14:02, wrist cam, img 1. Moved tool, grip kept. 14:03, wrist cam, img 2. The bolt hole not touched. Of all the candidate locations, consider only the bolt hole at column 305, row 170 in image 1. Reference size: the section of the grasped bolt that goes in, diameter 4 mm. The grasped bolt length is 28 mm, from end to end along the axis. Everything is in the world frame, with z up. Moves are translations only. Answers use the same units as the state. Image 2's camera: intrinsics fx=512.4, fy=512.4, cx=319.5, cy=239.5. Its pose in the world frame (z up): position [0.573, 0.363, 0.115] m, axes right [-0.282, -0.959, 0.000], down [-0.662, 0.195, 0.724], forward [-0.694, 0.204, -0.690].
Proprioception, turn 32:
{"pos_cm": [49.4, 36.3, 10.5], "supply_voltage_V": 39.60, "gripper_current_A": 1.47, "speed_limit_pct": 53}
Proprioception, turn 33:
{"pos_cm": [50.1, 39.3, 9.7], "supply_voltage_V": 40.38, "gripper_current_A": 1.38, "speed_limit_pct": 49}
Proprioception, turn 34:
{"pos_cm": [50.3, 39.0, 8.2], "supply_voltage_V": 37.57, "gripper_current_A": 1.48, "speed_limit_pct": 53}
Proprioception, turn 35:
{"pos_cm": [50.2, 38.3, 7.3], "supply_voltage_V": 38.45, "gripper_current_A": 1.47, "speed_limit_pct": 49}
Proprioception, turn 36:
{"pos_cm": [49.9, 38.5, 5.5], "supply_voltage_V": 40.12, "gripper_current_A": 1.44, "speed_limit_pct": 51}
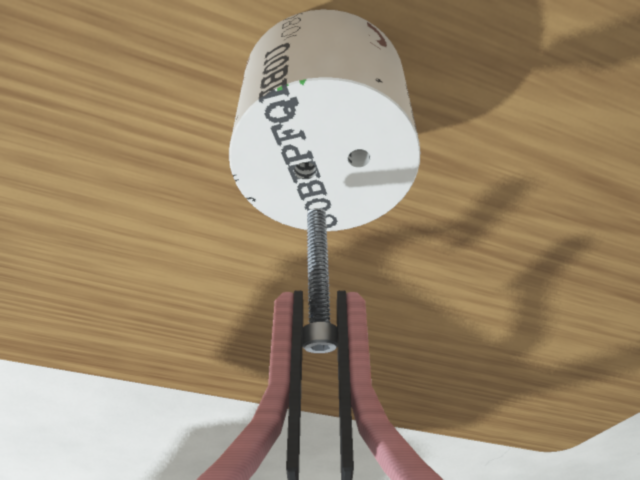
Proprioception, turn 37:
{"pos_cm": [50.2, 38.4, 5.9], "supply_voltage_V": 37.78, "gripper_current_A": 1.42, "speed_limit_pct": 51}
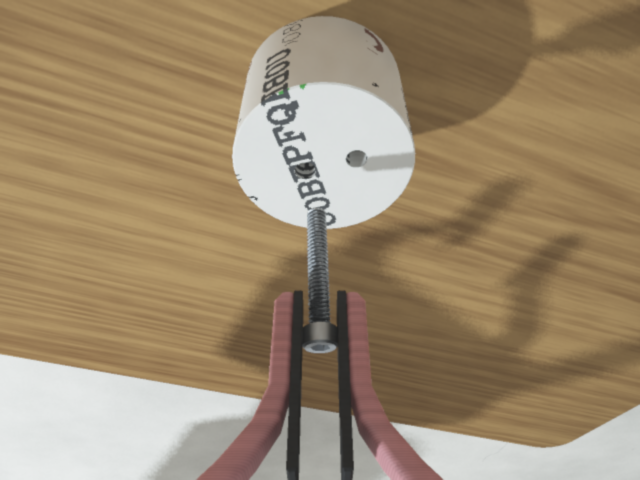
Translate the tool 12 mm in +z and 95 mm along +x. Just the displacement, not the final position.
[9.5, 0.0, 1.2]
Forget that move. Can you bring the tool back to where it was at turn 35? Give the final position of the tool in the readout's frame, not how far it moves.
[50.2, 38.3, 7.3]
